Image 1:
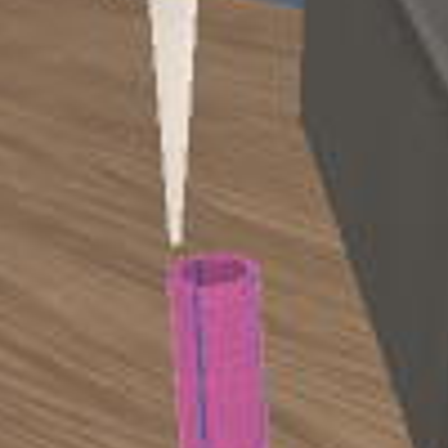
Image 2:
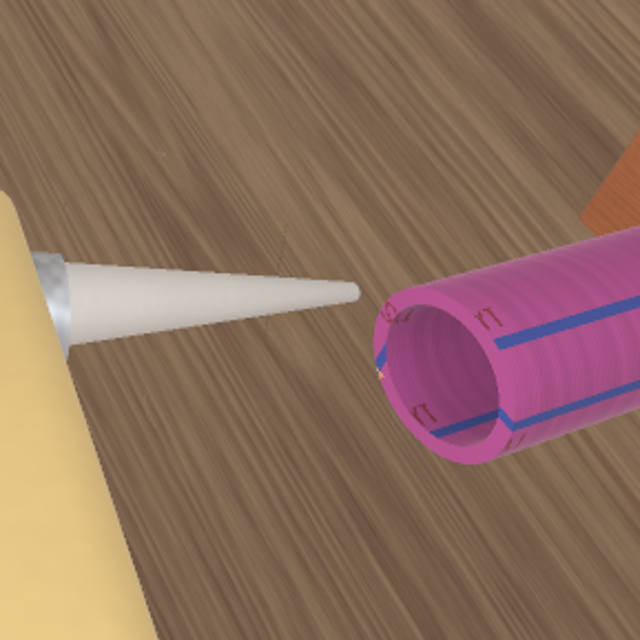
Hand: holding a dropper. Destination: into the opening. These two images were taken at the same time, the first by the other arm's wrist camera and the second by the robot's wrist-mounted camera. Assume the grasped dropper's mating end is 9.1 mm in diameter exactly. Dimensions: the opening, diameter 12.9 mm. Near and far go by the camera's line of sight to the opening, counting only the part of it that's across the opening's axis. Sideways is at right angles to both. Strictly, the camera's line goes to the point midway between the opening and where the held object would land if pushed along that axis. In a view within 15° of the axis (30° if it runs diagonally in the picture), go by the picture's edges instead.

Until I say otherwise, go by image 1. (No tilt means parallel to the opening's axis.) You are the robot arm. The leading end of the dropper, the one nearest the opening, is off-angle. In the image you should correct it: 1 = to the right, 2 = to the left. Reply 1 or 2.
1
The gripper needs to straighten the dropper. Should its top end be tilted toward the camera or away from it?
toward
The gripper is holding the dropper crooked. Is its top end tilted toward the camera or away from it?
away
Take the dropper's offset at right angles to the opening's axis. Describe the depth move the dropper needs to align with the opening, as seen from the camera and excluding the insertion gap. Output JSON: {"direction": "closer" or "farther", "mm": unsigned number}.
{"direction": "closer", "mm": 7.5}
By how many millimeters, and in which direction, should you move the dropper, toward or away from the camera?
7.5 mm toward the camera
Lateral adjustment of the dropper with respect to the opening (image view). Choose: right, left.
Right
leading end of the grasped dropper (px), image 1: [175, 243]
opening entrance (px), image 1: [212, 271]
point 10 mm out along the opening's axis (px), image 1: [209, 219]
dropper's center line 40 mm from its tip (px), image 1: [173, 22]
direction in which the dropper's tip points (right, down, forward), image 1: [0.02, 1.00, 0.09]
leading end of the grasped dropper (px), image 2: [352, 291]
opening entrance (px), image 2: [439, 374]
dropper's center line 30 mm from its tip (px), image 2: [103, 301]
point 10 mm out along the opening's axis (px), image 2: [359, 399]
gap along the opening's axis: 2.9 mm
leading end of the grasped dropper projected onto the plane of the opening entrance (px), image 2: [374, 285]
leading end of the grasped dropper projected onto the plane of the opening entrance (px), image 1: [176, 257]
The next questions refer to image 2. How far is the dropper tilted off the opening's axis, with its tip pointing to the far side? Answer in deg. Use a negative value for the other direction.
+7
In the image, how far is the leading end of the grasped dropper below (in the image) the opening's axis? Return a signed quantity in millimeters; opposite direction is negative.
-9.2
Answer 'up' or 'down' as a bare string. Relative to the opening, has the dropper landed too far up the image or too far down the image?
up
